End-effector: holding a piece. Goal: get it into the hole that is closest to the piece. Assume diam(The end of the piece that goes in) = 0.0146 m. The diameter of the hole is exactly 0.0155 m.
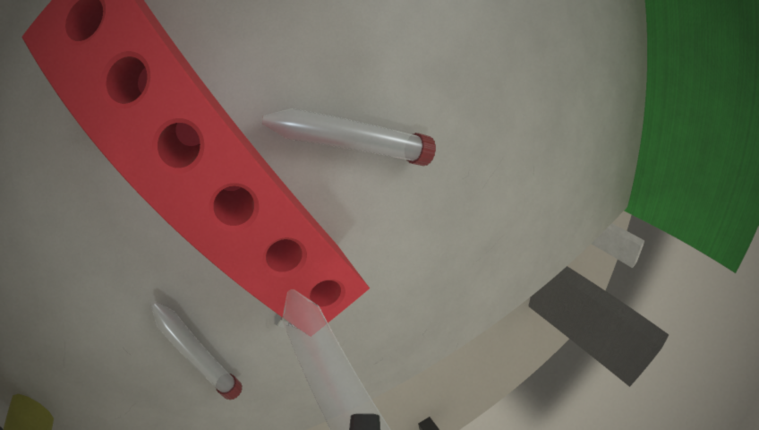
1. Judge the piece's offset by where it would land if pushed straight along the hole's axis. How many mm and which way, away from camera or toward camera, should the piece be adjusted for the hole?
9 mm toward the camera.
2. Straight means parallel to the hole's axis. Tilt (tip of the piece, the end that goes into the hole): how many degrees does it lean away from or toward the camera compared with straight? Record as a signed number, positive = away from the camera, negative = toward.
-5.4°
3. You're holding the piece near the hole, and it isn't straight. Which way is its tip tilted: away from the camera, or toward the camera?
toward
